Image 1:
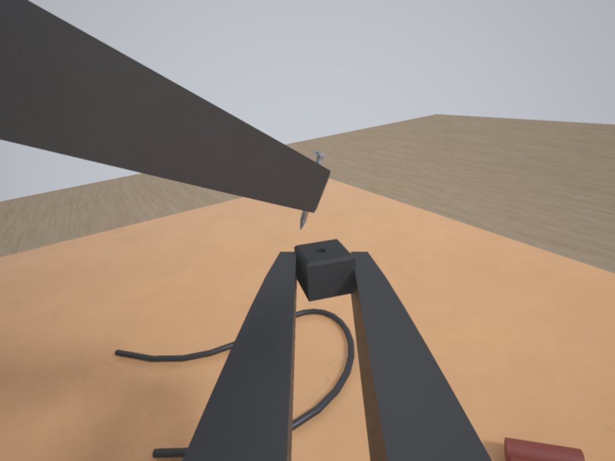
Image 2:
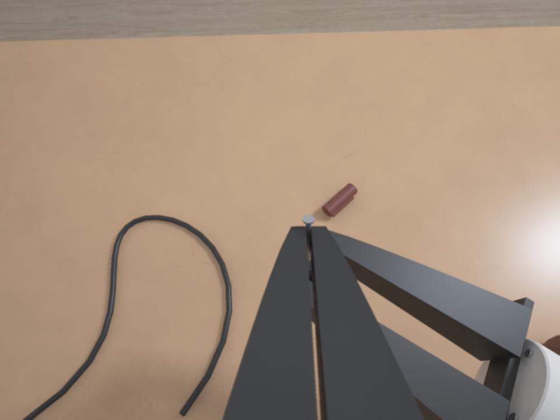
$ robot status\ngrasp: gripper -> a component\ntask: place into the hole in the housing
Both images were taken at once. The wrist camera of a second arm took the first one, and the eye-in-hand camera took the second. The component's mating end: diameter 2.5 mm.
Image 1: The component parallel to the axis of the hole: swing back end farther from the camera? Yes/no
No
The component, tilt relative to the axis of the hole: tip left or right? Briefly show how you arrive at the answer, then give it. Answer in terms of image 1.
Tip at (300, 229)
20 mm back along its center line: (314, 179)
If it were straight, that would be at (297, 178)
The difference has a component of 16.9 px right
At about 2.71 px/mm, that's 16.9 / 2.71 = 6.2 mm
Its back end leans asin(6.2 / 20) = 18° that way, so its tip points left
Answer: Left
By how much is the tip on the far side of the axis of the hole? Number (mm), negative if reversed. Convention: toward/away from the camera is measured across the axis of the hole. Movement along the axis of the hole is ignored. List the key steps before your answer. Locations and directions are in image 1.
Image 1: tip at (300, 229), hole at (320, 250)
Image 2: tip at (308, 263), hole at (307, 256)
Let g be the gap along the axis, d the offset away from image 1's camera, and s the offset to the right in image 1
s ≈ -7.3 mm
In image 1 it looks 8.3 mm out along the axis: 0.91 g + 0.41 d + 0.01 s = 8.3
In image 2 it looks 0.5 mm across the axis (right is positive): -0.92 d + 0.4 s = 0.5
Solving: g = 10.9 mm, d = -3.7 mm
Answer: -3.7
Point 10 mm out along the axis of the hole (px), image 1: (319, 227)
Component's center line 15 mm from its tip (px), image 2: (308, 242)
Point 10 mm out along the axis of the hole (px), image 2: (308, 249)
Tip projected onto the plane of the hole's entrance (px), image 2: (307, 271)
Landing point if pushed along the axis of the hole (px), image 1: (302, 255)
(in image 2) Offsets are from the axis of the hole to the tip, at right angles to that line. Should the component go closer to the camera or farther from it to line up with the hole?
Farther
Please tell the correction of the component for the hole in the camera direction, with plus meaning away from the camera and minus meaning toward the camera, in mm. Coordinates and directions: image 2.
+8.1 mm
